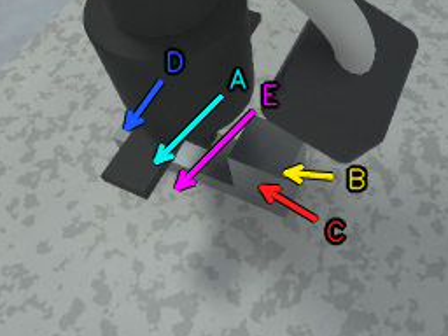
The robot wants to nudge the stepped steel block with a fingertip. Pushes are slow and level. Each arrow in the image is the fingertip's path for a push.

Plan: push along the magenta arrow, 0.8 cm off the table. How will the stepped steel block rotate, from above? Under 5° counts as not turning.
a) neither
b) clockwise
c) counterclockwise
c
